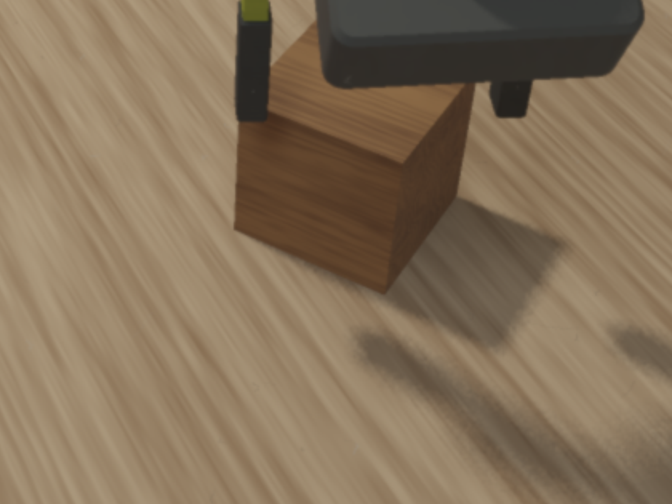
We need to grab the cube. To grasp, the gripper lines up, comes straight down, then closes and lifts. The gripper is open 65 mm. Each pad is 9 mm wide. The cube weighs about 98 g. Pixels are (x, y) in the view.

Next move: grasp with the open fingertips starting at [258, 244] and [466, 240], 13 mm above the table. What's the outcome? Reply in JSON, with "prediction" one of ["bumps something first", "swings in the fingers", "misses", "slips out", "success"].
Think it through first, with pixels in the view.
Way in: clear.
The fingers overlap it by 41 mm from their tips.
They meet a corner or a slope.
That's too steep for friction to hold.
Answer: {"prediction": "slips out"}
